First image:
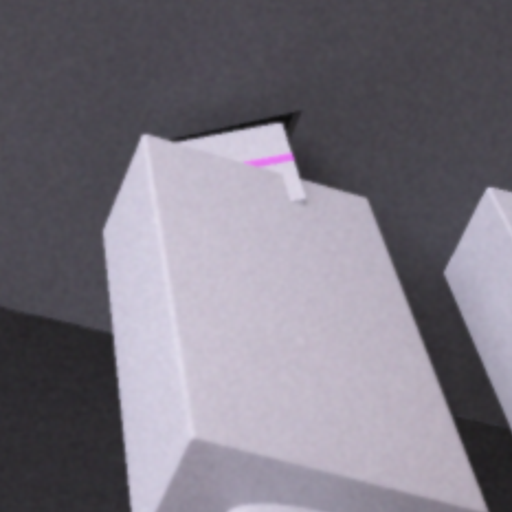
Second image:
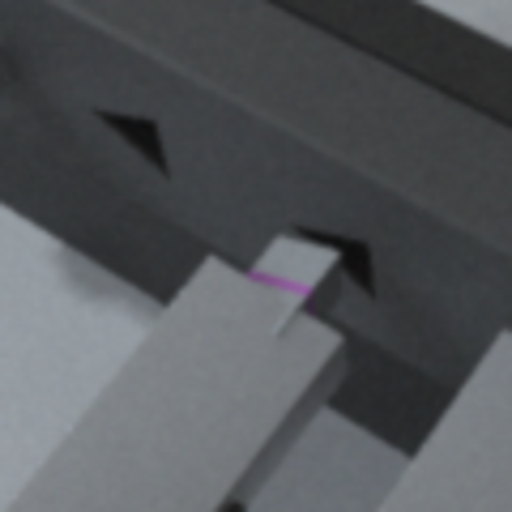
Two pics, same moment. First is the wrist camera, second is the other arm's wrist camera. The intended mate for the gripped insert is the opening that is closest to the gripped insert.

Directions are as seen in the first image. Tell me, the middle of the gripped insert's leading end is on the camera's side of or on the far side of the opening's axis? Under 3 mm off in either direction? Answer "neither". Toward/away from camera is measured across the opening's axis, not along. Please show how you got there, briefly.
The first image: tip at (222, 165), opening at (227, 170)
The second image: tip at (320, 260), opening at (344, 256)
Let g be the gap along the axis, d the offset away from the first image's camera, and s the offset to the right in the first image
s ≈ -0.2 mm
In the first image it looks -0.4 mm out along the axis: 0.5 g + 0.87 d = -0.4
In the second image it looks 1.5 mm out along the axis: 0.93 g + 0.23 d - 0.3 s = 1.5
Solving: g = 1.9 mm, d = -1.6 mm
=> neither
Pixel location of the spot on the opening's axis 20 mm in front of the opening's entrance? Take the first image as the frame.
(274, 362)
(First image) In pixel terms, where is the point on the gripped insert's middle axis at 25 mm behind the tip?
(285, 425)
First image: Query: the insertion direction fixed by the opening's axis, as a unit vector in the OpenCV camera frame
[-0.01, -0.53, 0.85]
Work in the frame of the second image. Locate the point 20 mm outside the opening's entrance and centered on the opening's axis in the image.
(202, 441)
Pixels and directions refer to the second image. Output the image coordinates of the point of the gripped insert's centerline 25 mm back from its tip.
(136, 498)
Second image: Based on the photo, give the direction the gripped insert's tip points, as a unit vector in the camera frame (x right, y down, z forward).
[0.57, -0.68, 0.46]
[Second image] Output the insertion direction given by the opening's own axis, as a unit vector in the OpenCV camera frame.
[0.57, -0.68, 0.46]
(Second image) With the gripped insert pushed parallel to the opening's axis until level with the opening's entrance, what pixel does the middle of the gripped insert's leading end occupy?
(333, 243)
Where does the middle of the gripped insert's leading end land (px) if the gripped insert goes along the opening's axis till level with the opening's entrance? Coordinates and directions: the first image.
(218, 149)
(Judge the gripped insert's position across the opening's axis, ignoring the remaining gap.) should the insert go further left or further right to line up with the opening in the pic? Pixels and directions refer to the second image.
further right
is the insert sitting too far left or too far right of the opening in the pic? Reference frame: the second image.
too far left
